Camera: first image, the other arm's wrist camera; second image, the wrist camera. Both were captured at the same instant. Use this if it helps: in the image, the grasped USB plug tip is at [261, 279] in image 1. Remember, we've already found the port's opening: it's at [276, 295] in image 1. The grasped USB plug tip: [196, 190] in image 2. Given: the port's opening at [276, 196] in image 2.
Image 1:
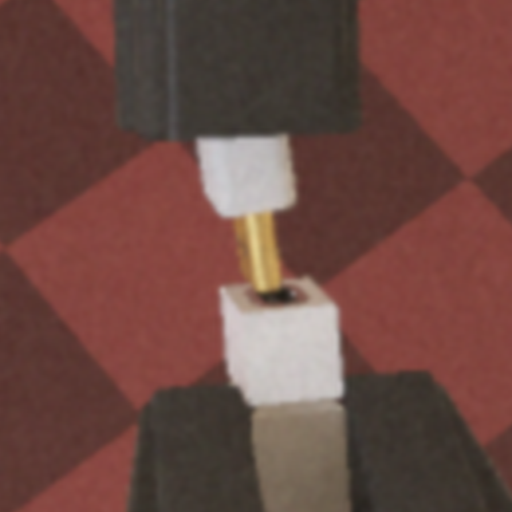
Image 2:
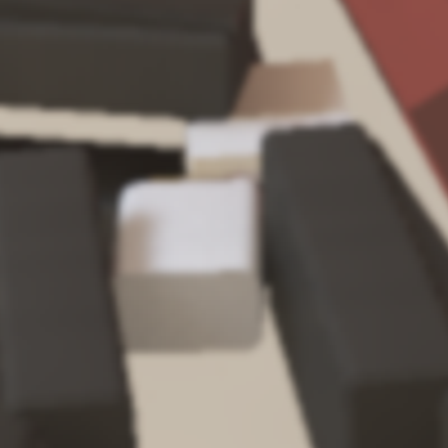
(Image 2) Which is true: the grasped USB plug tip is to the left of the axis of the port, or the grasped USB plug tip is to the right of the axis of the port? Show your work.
Tip at [196, 190], port at [276, 196]
Gap along the axis ≈ 2.7 mm
Pushed straight in, it lands at [195, 178]
Its miss has a component of 78.0 px left
Scale that way ≈ 12.3 px/mm
Offset = 78.0 / 12.3 = 6.3 mm
=> left
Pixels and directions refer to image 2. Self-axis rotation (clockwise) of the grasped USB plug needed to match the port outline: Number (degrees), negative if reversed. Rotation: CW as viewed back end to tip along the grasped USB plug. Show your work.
Across its tip, its midline runs from [146, 193] to [247, 188]
Matched to the port, that would run from [146, 193] to [247, 188]
So it's rolled about 0°
=> 0
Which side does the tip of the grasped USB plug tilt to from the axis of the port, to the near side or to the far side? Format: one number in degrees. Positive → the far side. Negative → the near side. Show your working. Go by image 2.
Tip at [196, 190]
20 mm back along its center line: [189, 273]
If it were straight, that would be at [208, 288]
The difference has a component of 17.4 px to the near side
At about 12.35 px/mm, that's 17.4 / 12.35 = 1.4 mm
Its back end leans asin(1.4 / 20) = 4° that way, so its tip points to the far side
=> 4
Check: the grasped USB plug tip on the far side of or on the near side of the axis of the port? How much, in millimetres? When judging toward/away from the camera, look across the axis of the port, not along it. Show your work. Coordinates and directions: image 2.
Image 2: tip at [196, 190], port at [276, 196]
Image 1: tip at [261, 279], port at [276, 295]
Let g be the gap along the axis, d the offset away from image 2's camera, and s the offset to the right in image 2
s ≈ -6.3 mm
In image 2 it looks -1.6 mm out along the axis: 0.37 g + 0.93 d + 0.04 s = -1.6
In image 1 it looks 1.4 mm out along the axis: 0.98 g + 0.04 d + 0.18 s = 1.4
Solving: g = 2.7 mm, d = -2.5 mm
=> near side, 2.5 mm
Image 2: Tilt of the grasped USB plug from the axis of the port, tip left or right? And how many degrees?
right, 3°
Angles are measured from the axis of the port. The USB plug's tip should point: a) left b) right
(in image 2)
a
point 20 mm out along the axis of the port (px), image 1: [257, 69]
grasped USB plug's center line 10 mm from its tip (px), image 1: [245, 165]
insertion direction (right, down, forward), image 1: [0.12, 0.98, 0.16]
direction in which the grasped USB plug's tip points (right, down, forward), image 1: [0.18, 0.96, 0.22]
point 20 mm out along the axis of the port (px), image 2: [297, 293]
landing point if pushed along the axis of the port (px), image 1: [264, 311]
